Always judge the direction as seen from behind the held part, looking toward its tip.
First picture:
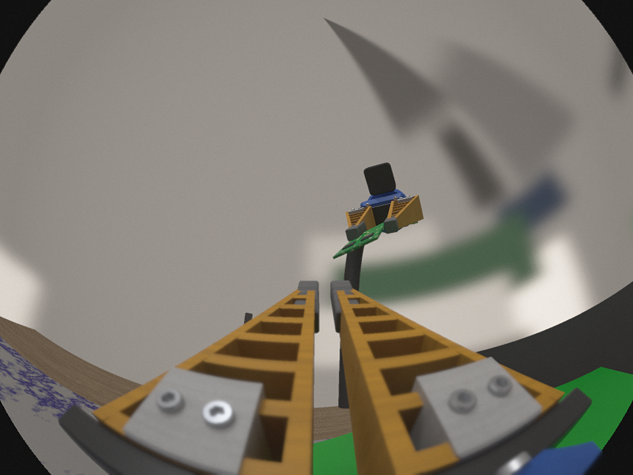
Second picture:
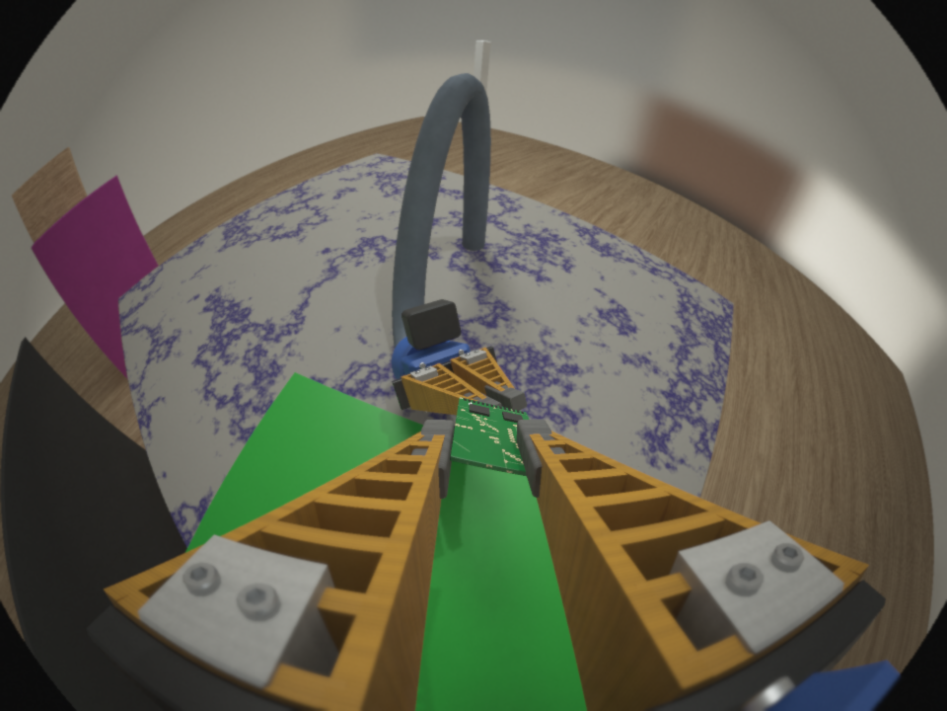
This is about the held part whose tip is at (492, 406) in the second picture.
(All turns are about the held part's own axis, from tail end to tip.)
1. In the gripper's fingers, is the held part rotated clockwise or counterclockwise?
clockwise
